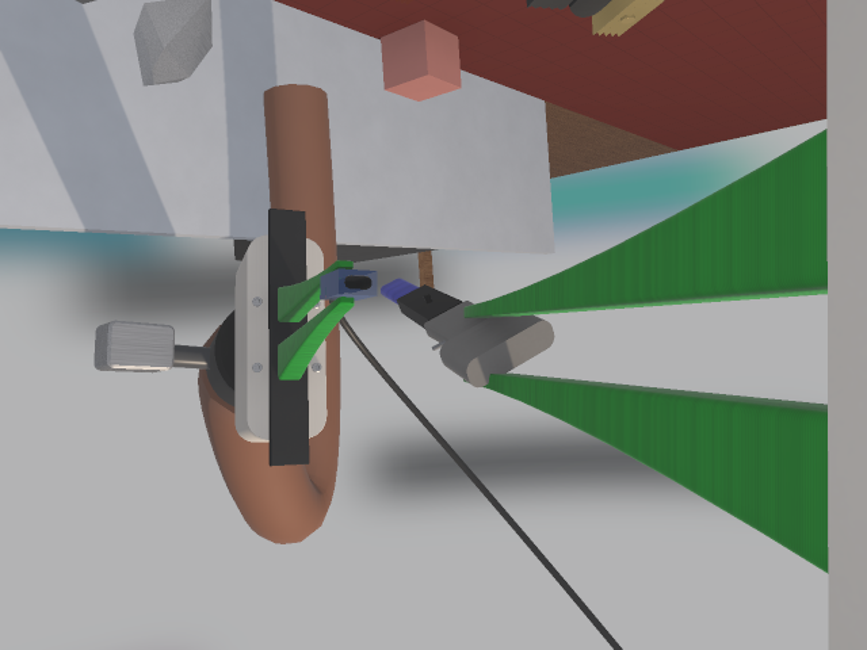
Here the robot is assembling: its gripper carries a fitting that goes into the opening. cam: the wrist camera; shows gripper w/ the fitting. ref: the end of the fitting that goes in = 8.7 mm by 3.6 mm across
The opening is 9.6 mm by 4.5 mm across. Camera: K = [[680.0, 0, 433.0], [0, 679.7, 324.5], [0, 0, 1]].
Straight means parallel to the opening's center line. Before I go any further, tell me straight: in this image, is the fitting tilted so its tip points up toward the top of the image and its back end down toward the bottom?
Yes
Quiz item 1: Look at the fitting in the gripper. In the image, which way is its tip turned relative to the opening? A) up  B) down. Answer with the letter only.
A
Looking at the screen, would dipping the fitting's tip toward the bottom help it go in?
Yes
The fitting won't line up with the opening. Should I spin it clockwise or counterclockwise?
Spin it 30° clockwise.
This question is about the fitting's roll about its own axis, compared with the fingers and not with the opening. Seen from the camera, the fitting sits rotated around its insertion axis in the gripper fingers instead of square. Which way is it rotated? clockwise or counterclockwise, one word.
counterclockwise
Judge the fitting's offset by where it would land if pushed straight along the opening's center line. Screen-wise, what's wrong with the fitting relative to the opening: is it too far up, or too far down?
It's too far down on the screen.
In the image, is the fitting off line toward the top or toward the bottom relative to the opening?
Toward the bottom
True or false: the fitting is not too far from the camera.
False
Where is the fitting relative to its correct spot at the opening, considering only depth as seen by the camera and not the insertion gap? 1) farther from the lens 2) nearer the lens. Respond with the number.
1
